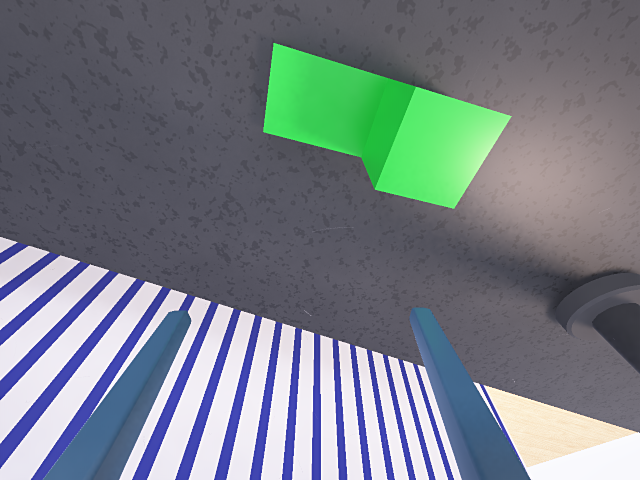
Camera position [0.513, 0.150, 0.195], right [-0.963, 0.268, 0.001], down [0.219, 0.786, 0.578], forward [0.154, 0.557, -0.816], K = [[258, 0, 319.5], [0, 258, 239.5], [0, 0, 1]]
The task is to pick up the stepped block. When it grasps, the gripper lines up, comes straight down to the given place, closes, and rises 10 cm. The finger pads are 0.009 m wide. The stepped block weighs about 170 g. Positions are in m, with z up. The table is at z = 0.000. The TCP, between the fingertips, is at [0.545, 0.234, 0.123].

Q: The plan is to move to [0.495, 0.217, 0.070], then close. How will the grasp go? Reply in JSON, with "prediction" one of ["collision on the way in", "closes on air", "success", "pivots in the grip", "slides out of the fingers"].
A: {"prediction": "closes on air"}
